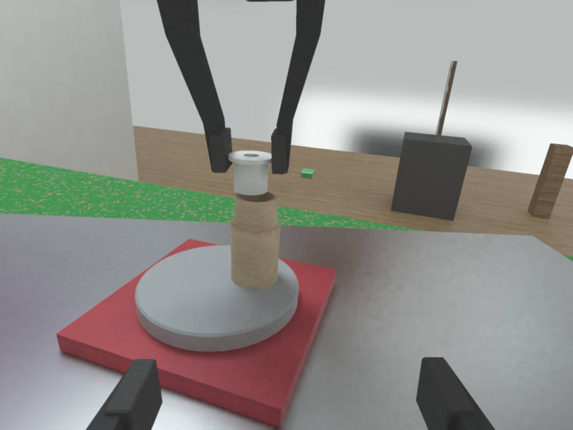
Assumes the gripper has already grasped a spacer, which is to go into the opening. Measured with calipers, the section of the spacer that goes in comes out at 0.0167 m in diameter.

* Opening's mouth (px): (256, 196)
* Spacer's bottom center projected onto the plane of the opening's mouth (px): (250, 192)
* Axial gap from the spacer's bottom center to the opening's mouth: 2 mm
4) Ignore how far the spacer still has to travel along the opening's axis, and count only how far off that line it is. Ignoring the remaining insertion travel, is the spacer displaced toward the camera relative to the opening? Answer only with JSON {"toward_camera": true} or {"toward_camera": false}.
{"toward_camera": false}
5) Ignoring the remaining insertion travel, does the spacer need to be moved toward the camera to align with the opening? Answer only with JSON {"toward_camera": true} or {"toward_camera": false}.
{"toward_camera": true}
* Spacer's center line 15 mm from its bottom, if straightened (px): (251, 161)
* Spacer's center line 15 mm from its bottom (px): (251, 161)
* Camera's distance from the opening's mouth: 17.8 cm
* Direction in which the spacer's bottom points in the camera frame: [-0.06, 0.93, 0.37]
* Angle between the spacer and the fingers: 4.9°
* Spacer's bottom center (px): (250, 190)
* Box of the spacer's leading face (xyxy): [234, 185, 267, 195]
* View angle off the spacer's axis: 72.4°
